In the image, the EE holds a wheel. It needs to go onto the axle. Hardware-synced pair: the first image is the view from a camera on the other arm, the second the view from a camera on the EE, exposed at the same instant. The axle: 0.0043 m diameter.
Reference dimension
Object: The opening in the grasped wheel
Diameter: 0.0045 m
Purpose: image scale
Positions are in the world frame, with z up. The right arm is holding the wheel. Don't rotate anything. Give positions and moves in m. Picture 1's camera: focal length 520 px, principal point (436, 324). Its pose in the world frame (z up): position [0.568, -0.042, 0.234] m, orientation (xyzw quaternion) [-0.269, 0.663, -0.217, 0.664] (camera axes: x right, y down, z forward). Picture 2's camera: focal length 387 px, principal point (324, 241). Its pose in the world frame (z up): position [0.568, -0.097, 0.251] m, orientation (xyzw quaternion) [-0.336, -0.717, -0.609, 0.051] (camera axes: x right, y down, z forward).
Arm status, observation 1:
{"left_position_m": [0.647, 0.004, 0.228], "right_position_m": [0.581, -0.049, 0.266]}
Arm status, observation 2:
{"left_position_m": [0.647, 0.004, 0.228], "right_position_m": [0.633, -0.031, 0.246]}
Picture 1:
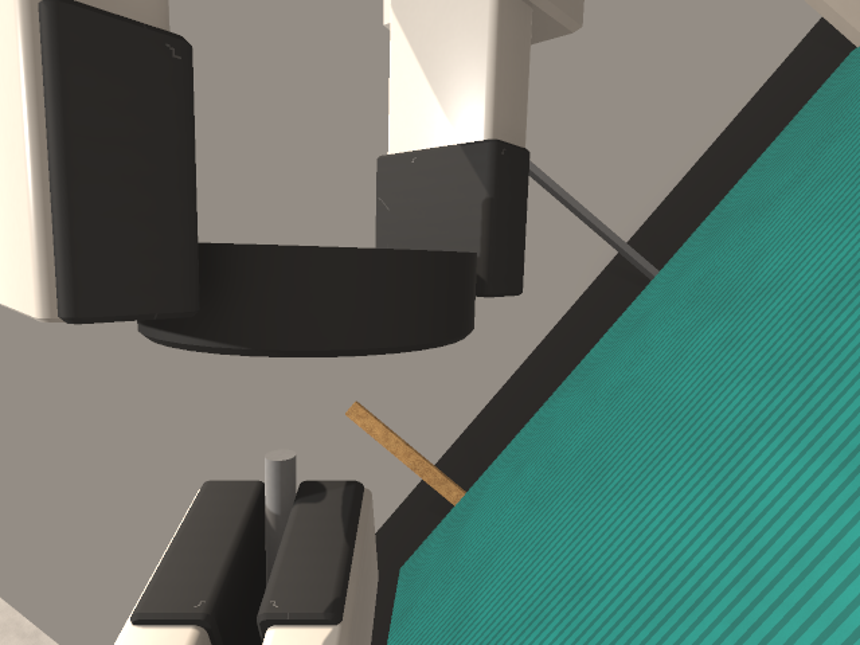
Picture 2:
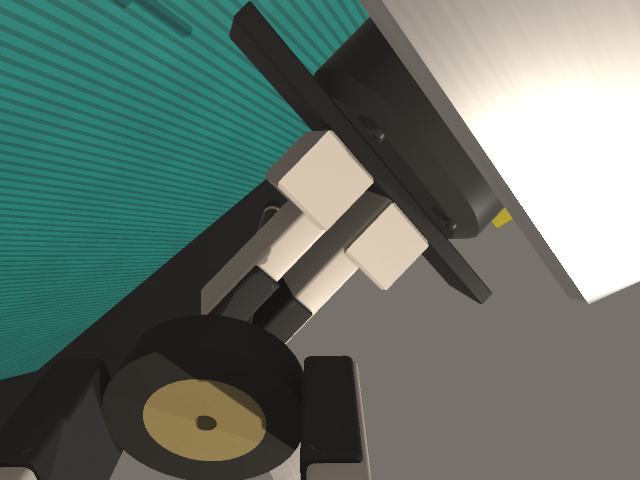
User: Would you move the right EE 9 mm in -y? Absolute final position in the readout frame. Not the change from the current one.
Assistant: [0.633, -0.040, 0.246]
